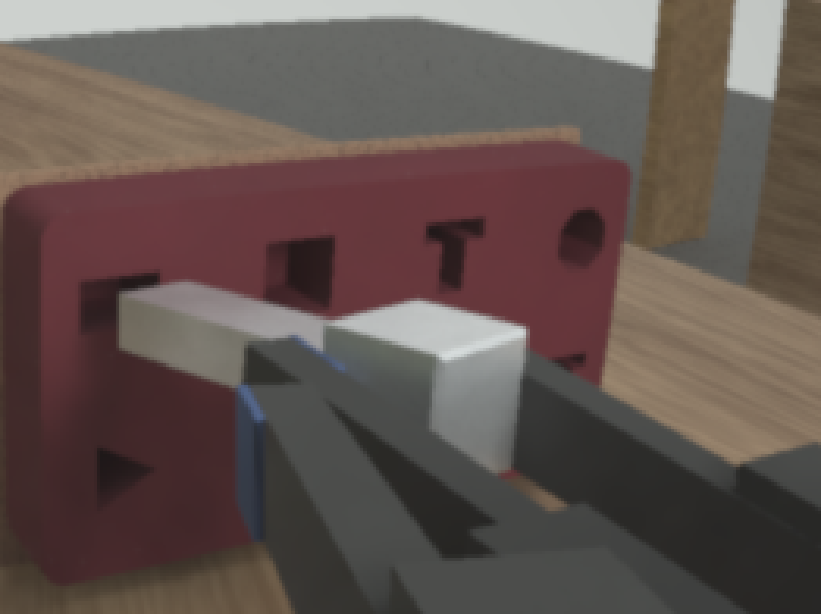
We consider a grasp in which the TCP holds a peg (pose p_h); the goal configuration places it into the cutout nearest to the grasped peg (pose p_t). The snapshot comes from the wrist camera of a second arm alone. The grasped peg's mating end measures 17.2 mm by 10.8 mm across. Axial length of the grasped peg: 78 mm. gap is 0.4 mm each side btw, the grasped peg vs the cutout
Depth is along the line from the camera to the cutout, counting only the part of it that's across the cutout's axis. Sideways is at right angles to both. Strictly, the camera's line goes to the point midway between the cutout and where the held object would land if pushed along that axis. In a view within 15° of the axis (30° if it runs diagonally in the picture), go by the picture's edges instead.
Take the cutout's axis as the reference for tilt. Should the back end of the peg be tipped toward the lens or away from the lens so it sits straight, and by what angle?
Toward the lens, 8°
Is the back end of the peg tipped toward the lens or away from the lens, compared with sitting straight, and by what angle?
Away from the lens, 8°
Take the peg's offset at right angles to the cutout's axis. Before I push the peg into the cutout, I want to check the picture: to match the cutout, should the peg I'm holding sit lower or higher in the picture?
lower
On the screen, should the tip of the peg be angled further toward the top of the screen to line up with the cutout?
Yes
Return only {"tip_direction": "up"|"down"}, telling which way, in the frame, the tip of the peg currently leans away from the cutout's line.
{"tip_direction": "down"}
